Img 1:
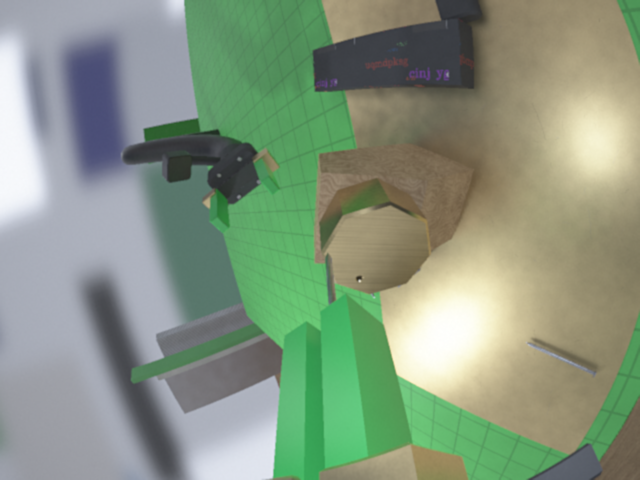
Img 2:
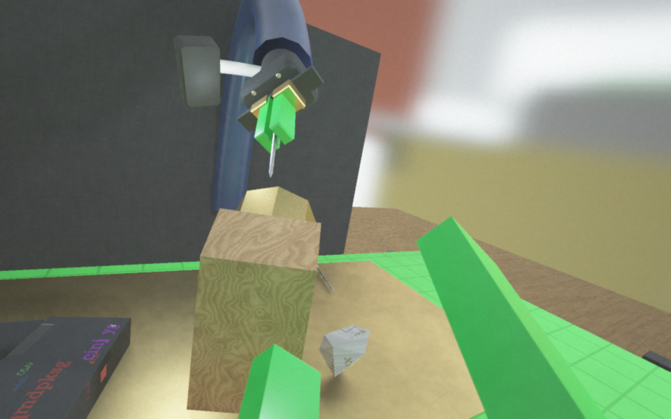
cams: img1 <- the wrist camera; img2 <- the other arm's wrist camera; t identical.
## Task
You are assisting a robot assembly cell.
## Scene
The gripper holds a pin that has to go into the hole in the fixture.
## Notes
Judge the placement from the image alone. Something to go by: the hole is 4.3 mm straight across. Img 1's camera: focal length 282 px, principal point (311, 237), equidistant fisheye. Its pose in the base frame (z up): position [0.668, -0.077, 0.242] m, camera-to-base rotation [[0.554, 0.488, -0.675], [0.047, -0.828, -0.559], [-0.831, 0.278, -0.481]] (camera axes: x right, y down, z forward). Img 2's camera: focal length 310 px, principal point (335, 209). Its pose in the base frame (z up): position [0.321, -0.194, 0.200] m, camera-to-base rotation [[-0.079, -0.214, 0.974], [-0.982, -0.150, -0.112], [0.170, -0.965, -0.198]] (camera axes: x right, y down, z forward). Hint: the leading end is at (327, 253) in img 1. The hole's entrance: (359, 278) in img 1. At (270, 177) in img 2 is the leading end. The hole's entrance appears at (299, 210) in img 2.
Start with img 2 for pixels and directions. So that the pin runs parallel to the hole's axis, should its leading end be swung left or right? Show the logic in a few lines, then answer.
Leading end at (270, 177)
50 mm back along its center line: (274, 141)
If it were straight, that would be at (279, 143)
The difference has a component of 5.4 px left
At about 1.1 px/mm, that's 5.4 / 1.1 = 4.9 mm
Its rear end leans asin(4.9 / 50) = 6° that way, so its leading end points right
So: left

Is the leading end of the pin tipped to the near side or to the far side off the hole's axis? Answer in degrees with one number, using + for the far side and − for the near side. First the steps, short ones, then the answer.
Leading end at (270, 177)
50 mm back along its center line: (274, 141)
If it were straight, that would be at (279, 143)
The difference has a component of 0.3 px to the near side
At about 0.9 px/mm, that's 0.3 / 0.9 = 0.3 mm
Its rear end leans asin(0.3 / 50) = 0° that way
So: 0

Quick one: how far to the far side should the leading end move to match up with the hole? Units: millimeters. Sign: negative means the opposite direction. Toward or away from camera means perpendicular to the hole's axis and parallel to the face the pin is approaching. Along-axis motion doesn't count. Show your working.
Img 2: leading end at (270, 177), hole at (299, 210)
Img 1: leading end at (327, 253), hole at (359, 278)
Let g be the gap along the axis, d the offset away from img 2's camera, and s the offset to the right in img 2
s ≈ -29.1 mm
In img 2 it looks 23.4 mm out along the axis: 0.72 g - 0.69 d - 0.05 s = 23.4
In img 1 it looks -13.3 mm across the axis (right is positive): 0.97 d - 0.22 s = -13.3
Solving: g = 11.0 mm, d = -20.3 mm
So: 20.3

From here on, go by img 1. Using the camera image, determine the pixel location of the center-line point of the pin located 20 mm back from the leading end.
(329, 275)

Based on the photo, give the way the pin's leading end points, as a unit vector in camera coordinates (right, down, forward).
[0.00, -0.48, 0.88]

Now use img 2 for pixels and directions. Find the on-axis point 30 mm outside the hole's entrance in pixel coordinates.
(302, 187)

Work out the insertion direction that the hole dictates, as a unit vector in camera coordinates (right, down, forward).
[-0.03, 0.71, -0.71]

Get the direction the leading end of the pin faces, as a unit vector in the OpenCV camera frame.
[0.07, 0.73, -0.68]

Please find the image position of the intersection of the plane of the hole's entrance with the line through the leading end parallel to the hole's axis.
(267, 185)

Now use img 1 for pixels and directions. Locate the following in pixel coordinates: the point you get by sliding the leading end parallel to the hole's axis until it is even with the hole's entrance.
(326, 241)
